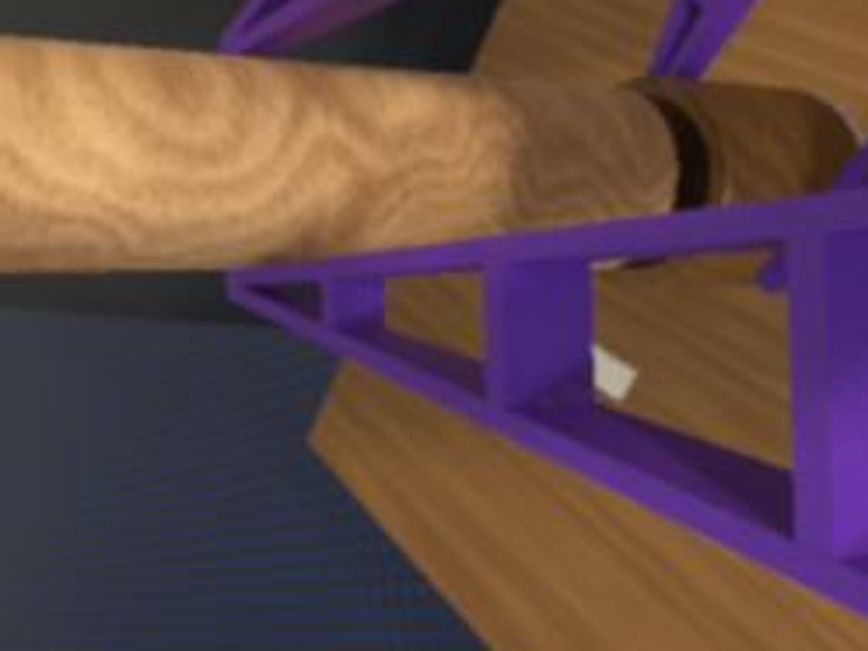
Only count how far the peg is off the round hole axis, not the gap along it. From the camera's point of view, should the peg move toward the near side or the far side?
Toward the far side.
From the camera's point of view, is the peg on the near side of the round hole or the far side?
The near side.
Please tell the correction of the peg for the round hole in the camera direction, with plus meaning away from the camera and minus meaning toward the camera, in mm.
+4.1 mm
